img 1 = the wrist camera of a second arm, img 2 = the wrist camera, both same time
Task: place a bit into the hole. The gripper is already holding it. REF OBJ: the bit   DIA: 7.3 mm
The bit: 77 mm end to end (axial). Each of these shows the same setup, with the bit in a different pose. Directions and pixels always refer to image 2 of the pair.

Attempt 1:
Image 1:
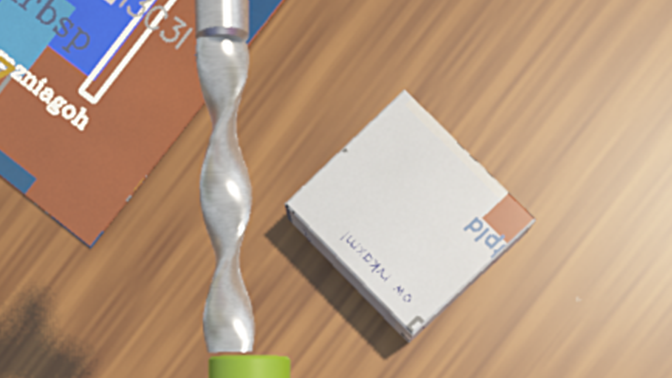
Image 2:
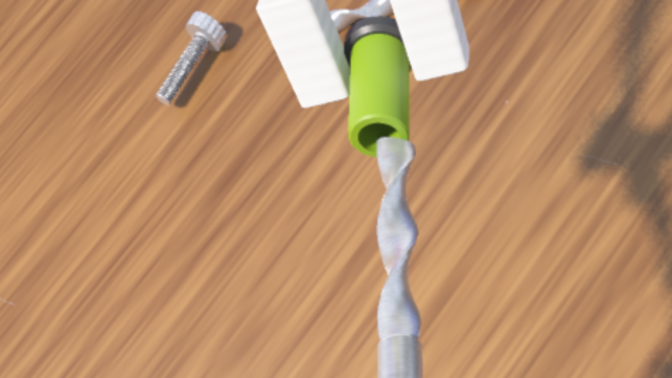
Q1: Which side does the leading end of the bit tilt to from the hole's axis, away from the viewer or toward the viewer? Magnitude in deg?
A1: 1.2 deg away
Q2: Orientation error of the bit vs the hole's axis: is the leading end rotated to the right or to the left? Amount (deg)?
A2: 0.9 deg left
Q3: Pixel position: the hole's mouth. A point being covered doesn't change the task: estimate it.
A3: (379, 138)
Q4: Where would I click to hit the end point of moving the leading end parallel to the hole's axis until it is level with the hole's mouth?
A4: (396, 141)

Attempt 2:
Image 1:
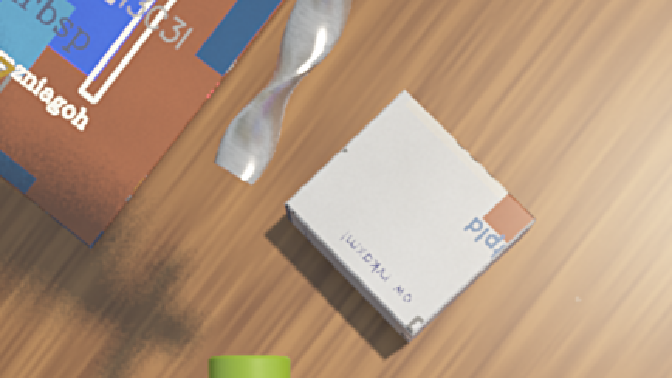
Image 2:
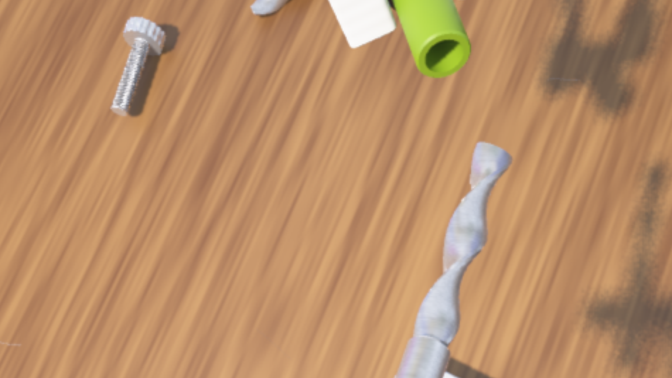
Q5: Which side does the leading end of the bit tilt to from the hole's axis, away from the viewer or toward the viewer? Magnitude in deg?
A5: 12.0 deg away
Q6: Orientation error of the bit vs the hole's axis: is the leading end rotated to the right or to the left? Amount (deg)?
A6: 30.1 deg right
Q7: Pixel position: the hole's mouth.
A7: (444, 56)
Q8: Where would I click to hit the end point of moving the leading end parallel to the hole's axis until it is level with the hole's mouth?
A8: (456, 54)

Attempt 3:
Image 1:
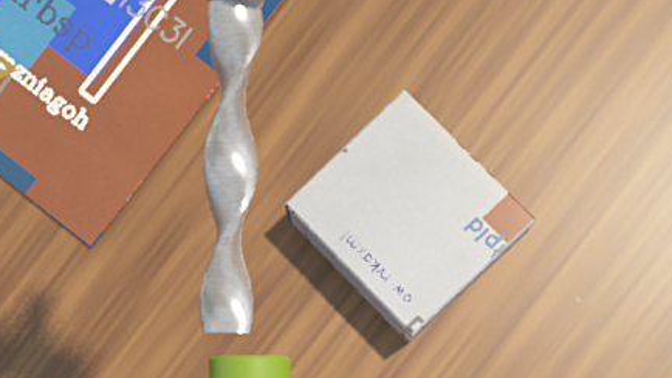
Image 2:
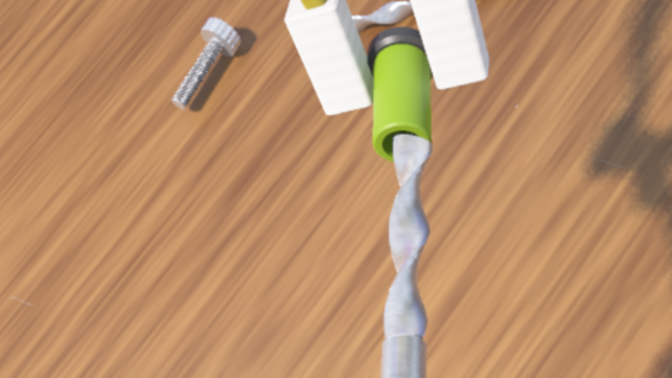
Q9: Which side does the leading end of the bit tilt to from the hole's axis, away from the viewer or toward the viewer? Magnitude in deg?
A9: 0.5 deg away
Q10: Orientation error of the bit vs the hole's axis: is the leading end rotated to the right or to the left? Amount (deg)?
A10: 2.2 deg right
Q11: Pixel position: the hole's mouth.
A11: (402, 145)
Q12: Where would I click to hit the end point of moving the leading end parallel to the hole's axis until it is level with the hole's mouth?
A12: (413, 129)

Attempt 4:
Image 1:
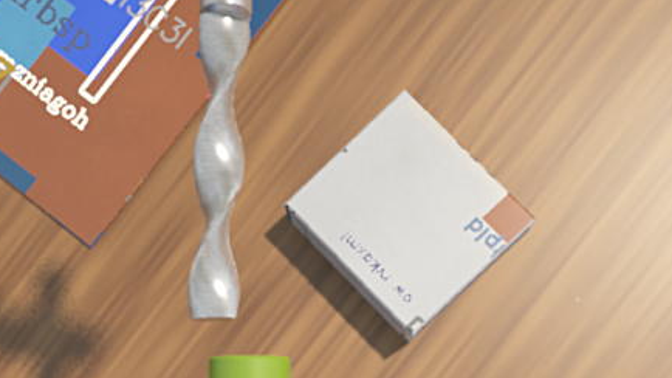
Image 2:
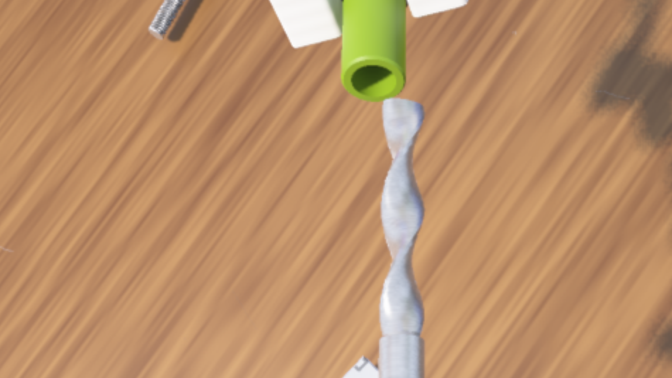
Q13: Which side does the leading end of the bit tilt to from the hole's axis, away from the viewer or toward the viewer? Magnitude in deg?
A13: 5.4 deg toward
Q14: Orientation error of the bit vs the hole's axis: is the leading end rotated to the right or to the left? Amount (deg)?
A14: 0.4 deg right
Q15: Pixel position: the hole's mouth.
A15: (373, 81)
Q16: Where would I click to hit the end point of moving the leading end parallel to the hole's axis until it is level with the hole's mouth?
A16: (403, 80)

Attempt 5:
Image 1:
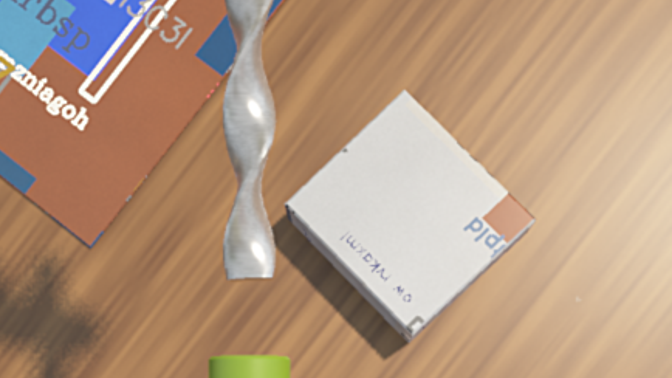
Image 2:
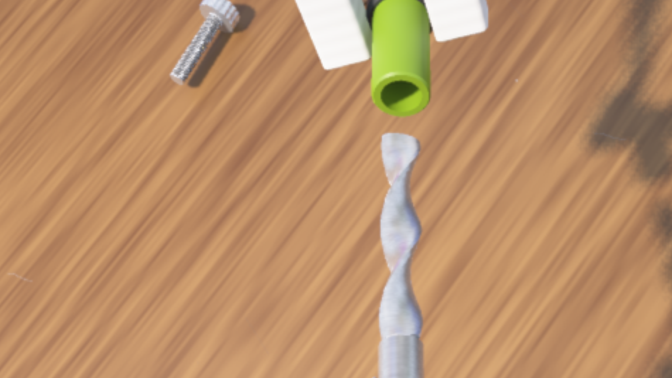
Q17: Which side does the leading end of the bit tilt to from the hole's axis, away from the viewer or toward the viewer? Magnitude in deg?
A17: 0.0 deg
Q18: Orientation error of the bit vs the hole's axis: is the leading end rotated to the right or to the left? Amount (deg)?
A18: 0.0 deg
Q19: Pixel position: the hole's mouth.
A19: (401, 96)
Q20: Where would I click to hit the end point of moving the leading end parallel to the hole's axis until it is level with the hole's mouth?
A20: (401, 96)

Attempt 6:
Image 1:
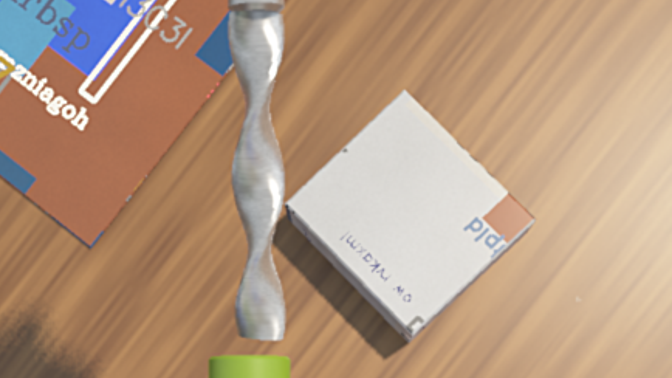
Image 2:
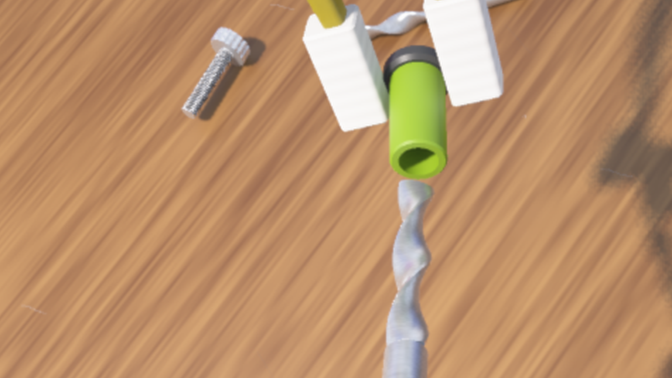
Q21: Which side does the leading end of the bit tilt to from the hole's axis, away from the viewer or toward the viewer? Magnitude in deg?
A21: 12.4 deg away
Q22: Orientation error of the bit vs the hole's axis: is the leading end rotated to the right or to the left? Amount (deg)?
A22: 2.7 deg right
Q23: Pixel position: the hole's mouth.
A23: (418, 161)
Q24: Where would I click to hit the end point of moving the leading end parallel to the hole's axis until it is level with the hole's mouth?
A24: (416, 176)
